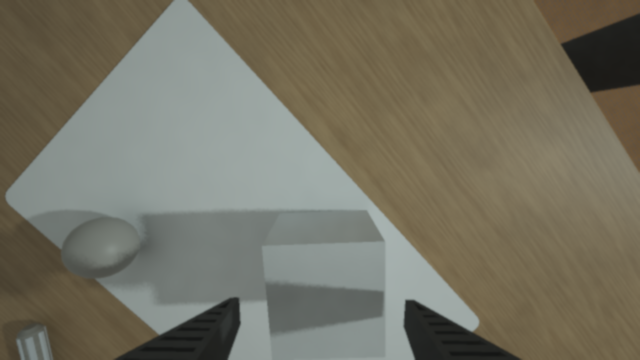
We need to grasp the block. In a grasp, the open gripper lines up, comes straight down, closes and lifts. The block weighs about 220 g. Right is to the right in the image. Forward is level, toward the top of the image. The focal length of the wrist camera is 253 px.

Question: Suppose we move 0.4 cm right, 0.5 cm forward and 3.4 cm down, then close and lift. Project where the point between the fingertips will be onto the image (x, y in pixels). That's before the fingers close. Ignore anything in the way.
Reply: [328, 268]

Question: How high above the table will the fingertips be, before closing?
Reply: 3.0 cm

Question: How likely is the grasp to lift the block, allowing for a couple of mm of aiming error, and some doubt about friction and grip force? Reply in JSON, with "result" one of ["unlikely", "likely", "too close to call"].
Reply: {"result": "likely"}
